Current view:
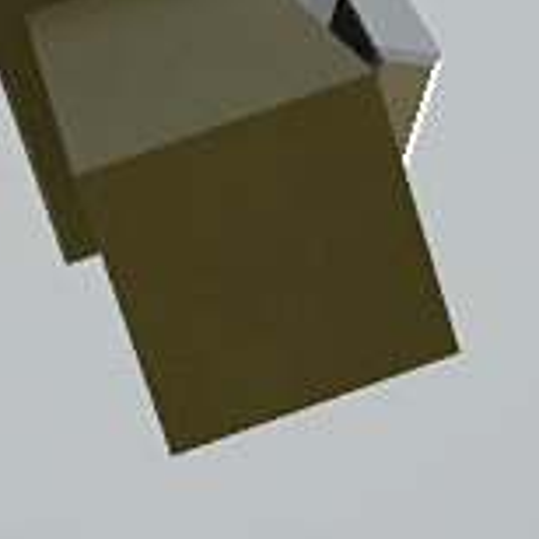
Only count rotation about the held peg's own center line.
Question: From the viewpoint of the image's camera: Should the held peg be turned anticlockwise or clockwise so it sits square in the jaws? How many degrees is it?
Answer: Clockwise, 29.0 deg
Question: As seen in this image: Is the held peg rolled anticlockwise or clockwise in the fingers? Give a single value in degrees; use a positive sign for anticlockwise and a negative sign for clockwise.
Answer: +29.0
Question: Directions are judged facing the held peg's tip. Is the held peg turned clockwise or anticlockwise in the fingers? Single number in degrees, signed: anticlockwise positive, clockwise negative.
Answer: +29.0
